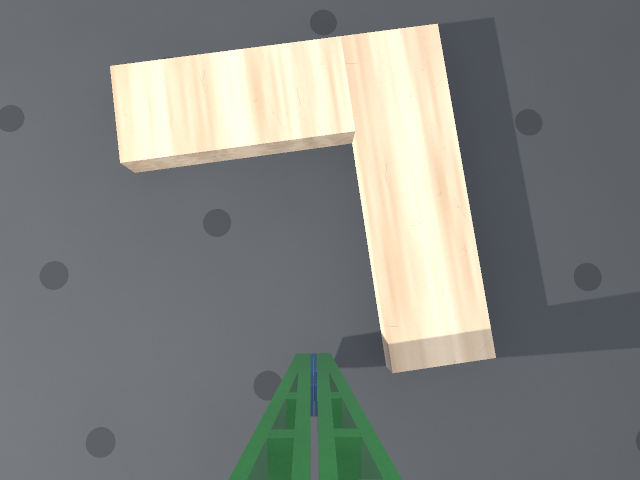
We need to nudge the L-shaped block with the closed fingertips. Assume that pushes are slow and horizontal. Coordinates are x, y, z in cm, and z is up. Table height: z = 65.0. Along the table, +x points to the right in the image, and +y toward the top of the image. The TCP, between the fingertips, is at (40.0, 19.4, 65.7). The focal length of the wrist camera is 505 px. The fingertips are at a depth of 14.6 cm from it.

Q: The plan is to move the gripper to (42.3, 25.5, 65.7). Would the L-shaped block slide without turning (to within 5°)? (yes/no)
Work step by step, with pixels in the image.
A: The push goes from (313, 367) to (388, 159).
In the image, it goes mostly up.
The center of mass is at (339, 158).
The push's line passes right of the center of mass.
Pushing up, right of the center of mass, turns it counterclockwise.
Answer: no

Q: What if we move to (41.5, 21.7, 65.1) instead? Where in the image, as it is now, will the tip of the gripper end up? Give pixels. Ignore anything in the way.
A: (361, 285)

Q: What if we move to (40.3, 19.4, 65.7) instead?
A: (324, 367)

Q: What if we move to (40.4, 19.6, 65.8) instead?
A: (327, 360)
